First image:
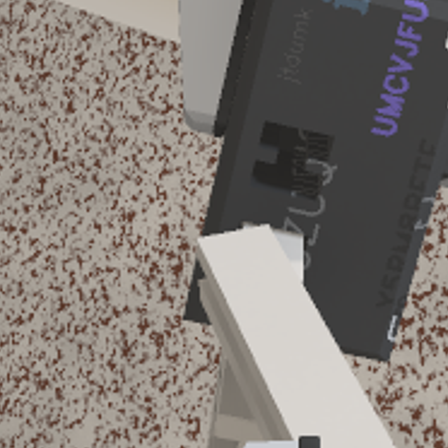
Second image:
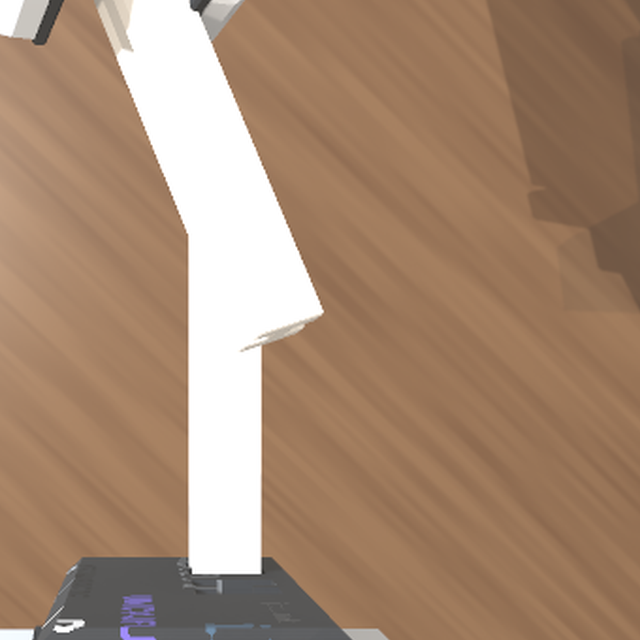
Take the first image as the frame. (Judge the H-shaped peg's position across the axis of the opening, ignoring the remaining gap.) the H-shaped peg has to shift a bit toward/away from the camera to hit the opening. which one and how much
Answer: toward, 2.1 mm
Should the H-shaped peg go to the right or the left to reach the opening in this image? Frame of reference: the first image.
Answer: The right
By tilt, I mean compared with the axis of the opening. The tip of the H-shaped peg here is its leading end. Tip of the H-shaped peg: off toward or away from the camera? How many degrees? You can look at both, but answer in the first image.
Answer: Toward, 9.0°
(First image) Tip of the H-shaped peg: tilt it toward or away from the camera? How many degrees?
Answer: Away, 9.0°
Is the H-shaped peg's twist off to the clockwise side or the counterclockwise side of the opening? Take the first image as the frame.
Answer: counterclockwise
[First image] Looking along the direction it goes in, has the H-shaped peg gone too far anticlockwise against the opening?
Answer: Yes
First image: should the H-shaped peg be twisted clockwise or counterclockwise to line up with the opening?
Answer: clockwise
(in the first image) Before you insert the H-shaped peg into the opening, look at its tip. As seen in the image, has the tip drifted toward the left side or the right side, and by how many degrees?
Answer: The left side, 20.2 degrees
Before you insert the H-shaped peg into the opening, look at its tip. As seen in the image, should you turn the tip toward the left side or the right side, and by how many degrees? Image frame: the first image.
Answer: The right side, 20.2 degrees
